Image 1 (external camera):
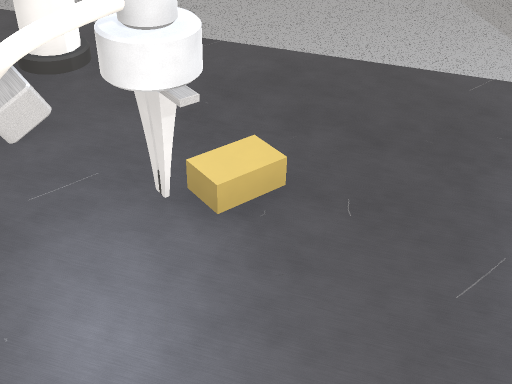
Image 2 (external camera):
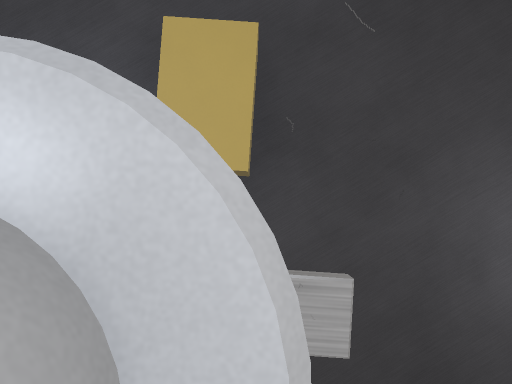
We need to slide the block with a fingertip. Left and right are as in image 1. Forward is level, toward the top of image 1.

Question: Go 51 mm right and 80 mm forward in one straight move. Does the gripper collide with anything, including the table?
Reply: Yes.
